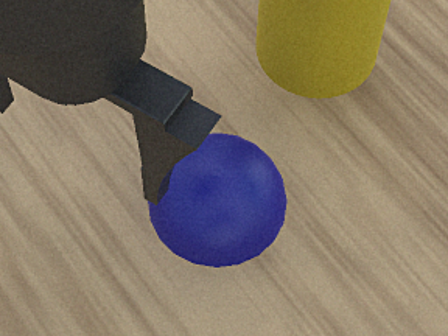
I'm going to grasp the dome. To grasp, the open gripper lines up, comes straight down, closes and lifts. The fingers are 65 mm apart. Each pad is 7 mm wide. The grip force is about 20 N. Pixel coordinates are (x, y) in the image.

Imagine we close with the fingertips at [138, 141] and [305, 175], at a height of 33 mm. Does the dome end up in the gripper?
No.
